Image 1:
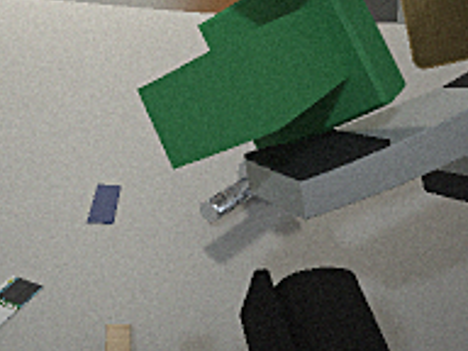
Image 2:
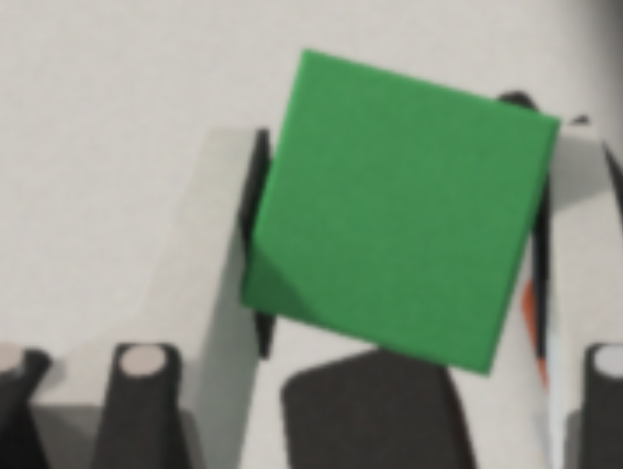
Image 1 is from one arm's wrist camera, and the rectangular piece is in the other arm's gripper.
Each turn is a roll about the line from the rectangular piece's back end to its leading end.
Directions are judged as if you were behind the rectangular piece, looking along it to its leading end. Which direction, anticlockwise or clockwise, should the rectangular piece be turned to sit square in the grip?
Anticlockwise

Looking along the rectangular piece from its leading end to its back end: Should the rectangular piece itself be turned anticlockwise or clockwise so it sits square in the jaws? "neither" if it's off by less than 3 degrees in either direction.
Clockwise

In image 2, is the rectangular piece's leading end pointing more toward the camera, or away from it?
Away
